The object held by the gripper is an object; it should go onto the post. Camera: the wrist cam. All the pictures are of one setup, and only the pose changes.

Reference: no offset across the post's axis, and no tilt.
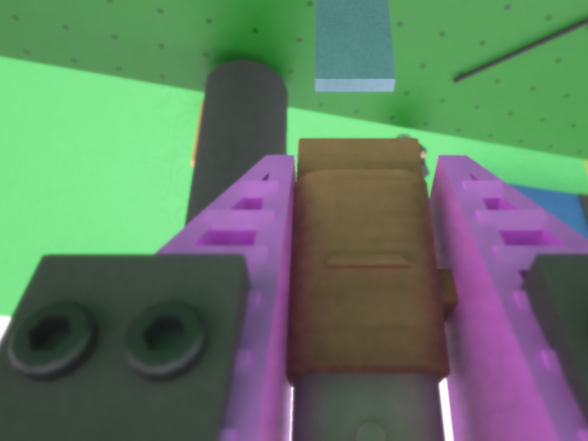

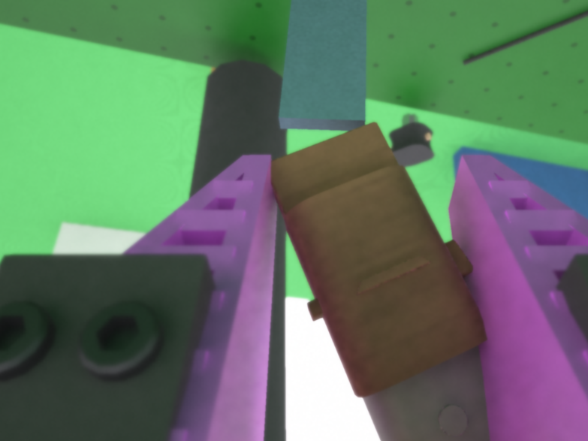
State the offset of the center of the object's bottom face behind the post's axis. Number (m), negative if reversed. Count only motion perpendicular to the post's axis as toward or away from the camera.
-0.0001
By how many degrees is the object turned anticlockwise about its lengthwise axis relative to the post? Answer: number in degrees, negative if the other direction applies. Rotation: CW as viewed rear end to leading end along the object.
0
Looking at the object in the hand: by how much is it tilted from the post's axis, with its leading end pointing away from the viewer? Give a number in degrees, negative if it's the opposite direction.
-6
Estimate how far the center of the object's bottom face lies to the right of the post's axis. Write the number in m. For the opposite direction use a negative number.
0.0000
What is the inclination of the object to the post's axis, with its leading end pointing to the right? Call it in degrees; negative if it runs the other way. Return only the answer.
-26
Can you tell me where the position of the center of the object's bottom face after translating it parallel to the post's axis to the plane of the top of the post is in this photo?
(322, 124)

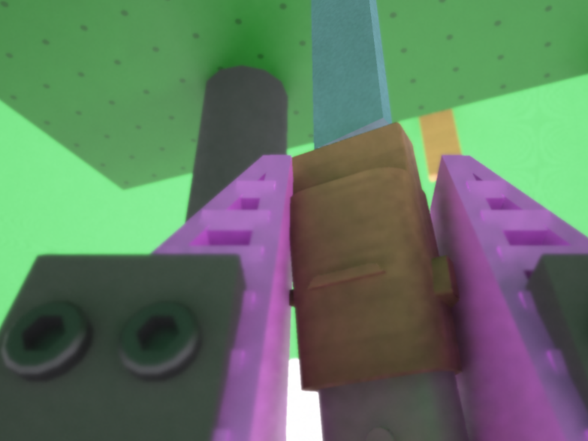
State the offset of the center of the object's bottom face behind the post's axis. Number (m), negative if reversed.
-0.0030
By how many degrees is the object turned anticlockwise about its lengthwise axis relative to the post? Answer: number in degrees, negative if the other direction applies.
-10
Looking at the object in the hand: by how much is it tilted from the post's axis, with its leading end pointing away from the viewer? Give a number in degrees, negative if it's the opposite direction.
-6
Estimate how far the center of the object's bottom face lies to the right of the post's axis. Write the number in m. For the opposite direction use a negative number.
-0.0004
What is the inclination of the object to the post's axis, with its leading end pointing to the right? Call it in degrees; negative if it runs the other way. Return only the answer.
-4
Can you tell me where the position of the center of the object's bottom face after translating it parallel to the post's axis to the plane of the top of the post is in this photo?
(349, 127)

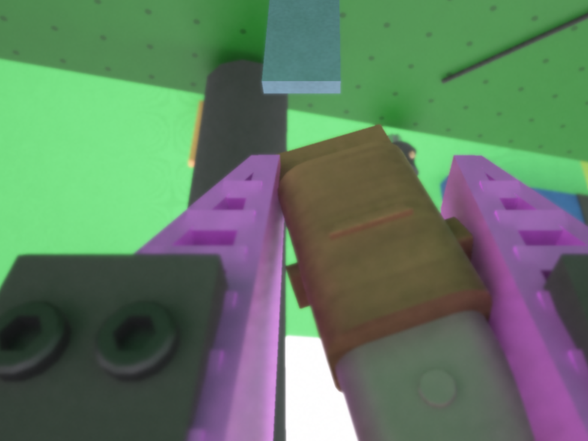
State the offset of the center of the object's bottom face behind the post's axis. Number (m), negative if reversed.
-0.0003
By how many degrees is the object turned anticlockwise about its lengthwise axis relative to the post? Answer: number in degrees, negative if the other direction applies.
6
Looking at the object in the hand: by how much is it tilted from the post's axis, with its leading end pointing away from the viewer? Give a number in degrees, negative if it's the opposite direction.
16
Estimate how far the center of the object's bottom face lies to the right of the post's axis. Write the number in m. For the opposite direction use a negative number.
0.0045
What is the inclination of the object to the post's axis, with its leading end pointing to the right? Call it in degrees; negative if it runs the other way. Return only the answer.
-15
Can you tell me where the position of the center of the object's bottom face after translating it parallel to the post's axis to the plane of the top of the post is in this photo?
(328, 87)

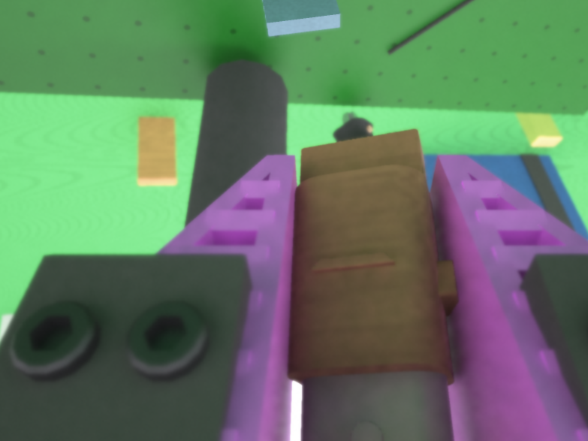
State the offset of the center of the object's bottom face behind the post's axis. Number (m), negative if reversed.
0.0012
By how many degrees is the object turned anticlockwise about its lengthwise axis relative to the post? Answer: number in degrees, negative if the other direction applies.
16
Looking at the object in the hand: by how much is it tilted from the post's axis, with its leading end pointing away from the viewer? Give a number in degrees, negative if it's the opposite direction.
2
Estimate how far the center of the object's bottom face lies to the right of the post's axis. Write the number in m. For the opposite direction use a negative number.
0.0042
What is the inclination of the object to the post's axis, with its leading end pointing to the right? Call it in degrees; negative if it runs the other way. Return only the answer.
10
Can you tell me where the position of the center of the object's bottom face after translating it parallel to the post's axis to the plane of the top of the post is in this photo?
(328, 24)

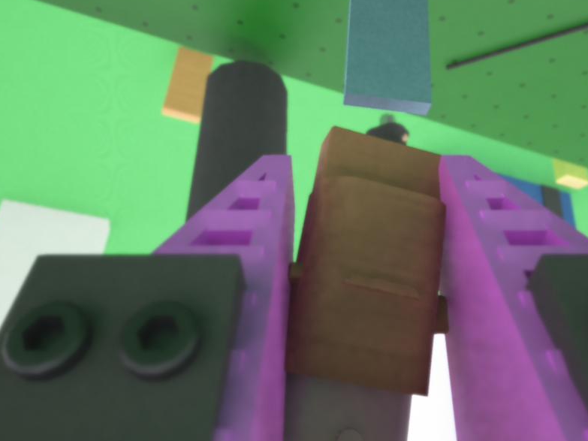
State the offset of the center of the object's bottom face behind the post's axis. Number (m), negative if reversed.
0.0017
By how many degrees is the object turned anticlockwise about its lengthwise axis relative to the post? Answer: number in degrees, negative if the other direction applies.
-9
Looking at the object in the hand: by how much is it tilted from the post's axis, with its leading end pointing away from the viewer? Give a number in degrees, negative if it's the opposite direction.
-6
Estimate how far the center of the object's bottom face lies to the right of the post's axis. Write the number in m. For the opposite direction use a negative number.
-0.0005
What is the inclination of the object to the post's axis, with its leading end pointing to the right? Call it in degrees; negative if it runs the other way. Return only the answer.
7
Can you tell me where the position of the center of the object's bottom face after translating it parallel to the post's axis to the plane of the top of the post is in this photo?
(383, 111)

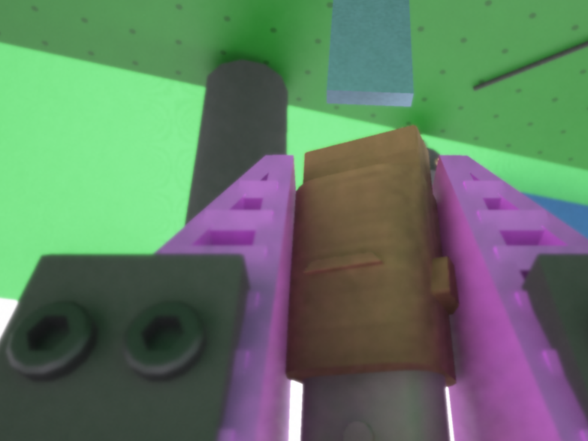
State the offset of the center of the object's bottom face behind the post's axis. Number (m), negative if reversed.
0.0033
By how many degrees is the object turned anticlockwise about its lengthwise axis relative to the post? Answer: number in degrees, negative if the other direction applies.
24
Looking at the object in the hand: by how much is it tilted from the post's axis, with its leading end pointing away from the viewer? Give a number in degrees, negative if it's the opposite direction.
0
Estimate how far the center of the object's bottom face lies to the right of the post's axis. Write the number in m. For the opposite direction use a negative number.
-0.0004
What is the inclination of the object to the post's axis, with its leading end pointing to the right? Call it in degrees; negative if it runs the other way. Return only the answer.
-2
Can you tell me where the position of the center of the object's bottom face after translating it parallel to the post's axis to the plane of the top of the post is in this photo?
(366, 112)
